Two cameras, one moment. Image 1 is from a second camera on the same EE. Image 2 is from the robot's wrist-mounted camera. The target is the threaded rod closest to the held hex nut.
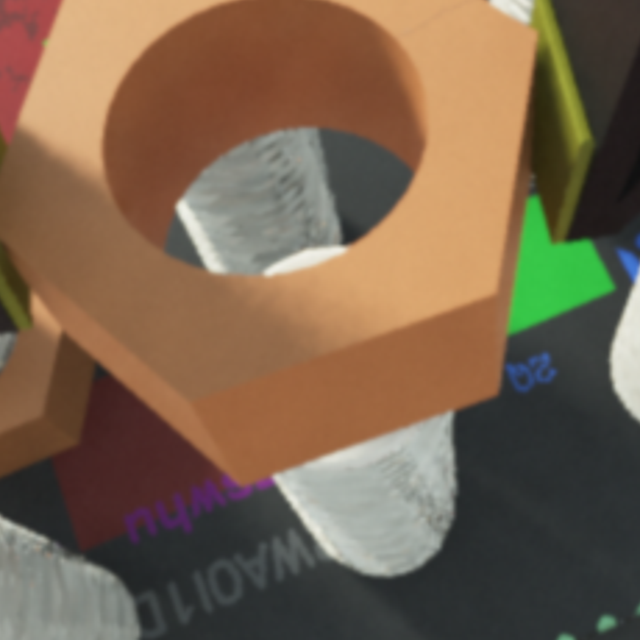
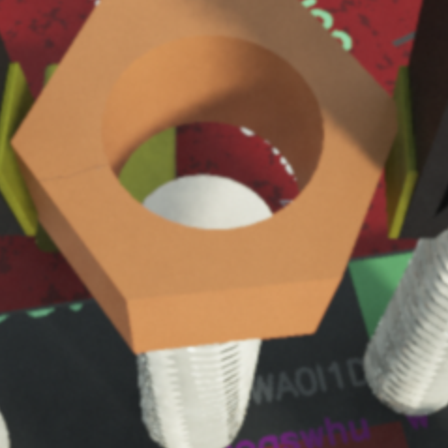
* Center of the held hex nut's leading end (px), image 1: (301, 246)
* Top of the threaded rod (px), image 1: (331, 353)
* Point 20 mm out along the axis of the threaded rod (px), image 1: (309, 288)
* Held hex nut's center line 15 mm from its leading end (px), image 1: (275, 161)
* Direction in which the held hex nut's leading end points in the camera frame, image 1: [0.10, 0.48, 0.87]
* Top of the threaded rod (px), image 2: (204, 236)
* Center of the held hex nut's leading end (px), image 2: (208, 202)
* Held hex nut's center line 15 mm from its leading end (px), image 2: (212, 149)
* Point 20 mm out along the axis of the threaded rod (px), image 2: (208, 164)
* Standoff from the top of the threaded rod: 18.1 mm
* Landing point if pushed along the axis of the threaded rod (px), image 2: (204, 264)
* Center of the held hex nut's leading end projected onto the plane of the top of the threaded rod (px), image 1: (321, 309)
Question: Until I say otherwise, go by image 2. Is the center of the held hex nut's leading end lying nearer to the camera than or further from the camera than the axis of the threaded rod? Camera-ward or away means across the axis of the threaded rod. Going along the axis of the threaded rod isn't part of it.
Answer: Nearer
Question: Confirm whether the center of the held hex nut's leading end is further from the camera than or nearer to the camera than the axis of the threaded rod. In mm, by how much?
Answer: Nearer, 4.8 mm
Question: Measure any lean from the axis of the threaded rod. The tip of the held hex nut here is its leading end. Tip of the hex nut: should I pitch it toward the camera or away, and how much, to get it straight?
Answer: Toward, 6°
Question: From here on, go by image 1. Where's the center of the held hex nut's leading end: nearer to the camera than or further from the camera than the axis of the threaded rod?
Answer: Further
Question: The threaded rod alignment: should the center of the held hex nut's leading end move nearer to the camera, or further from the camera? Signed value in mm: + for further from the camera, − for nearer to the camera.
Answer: -4.8
